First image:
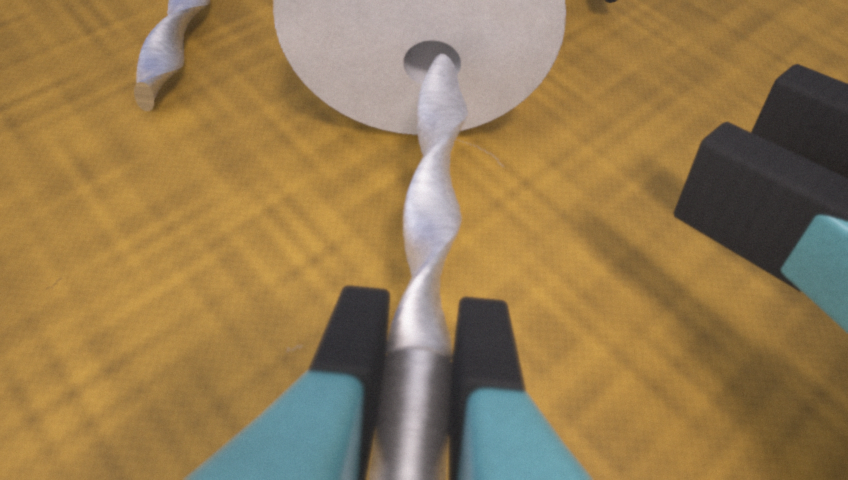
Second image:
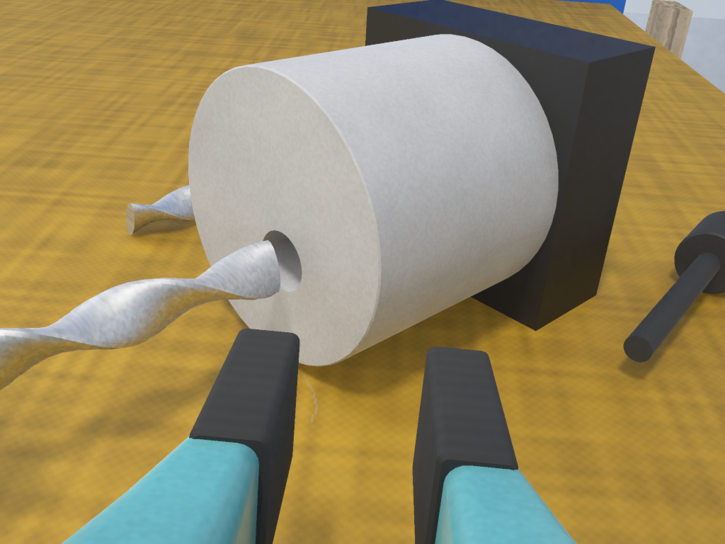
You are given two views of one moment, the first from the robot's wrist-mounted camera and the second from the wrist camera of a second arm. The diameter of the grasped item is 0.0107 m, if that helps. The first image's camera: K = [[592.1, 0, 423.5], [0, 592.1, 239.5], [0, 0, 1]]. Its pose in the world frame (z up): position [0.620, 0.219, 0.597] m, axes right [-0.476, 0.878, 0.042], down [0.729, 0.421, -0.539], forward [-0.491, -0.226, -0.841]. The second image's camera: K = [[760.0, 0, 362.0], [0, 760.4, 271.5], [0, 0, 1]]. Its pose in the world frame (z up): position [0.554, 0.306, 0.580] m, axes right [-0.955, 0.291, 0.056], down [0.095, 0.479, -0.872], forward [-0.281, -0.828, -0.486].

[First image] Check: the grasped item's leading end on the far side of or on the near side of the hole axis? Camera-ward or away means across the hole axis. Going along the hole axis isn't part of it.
near side
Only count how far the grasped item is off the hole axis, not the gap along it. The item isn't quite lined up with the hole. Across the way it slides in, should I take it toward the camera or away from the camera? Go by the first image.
away
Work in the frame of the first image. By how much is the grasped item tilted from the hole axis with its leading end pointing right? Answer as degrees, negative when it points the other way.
3
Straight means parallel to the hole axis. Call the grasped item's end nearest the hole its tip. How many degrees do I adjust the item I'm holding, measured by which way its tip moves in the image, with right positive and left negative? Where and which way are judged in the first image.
-3°
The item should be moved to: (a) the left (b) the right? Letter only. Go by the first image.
a
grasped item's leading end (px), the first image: (445, 73)
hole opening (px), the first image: (432, 64)
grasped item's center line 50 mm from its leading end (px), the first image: (426, 275)
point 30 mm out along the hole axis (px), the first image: (427, 168)
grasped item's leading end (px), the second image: (272, 266)
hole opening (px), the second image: (281, 261)
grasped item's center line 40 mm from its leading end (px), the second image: (67, 335)
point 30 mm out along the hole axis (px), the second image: (146, 311)
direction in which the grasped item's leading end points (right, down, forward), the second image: [0.76, -0.28, 0.59]
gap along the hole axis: 4.6 mm
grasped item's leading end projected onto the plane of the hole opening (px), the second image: (291, 259)
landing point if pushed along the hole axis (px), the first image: (446, 59)
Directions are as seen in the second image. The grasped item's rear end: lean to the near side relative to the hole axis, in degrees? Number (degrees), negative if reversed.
-2
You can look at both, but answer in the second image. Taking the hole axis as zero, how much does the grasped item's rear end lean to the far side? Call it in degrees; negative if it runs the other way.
2
